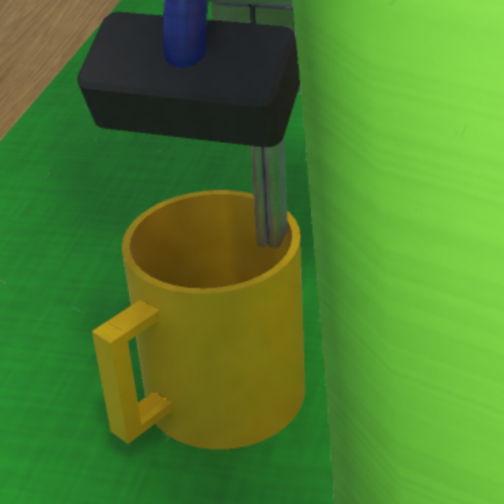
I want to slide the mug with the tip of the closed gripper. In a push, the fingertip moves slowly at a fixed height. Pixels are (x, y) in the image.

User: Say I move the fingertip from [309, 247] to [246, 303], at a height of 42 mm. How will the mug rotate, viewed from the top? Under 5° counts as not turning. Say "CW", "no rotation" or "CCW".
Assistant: no rotation
